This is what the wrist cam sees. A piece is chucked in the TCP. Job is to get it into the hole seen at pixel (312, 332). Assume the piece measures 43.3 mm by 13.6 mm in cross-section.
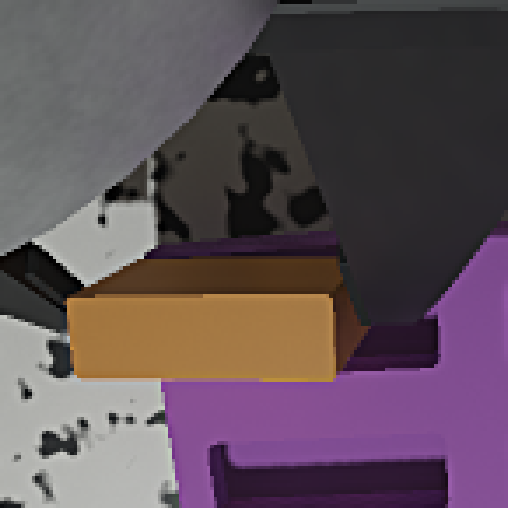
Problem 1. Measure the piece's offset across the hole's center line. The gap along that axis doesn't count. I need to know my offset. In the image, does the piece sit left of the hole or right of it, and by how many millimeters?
Left of it, 11 mm
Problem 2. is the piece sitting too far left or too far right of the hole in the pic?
too far left
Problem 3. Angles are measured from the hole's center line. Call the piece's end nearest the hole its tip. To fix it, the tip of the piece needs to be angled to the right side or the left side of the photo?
It needs to be angled to the left side.
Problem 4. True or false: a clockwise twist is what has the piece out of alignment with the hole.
True
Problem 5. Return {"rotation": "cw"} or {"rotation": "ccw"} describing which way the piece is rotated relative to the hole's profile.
{"rotation": "cw"}
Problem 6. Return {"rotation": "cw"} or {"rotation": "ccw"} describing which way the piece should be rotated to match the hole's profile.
{"rotation": "ccw"}
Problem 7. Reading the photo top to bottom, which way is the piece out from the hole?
Toward the top
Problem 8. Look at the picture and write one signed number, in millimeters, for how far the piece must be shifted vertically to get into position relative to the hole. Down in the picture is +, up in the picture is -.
+8 mm
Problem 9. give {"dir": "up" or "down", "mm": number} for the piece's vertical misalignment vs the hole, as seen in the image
{"dir": "up", "mm": 8}
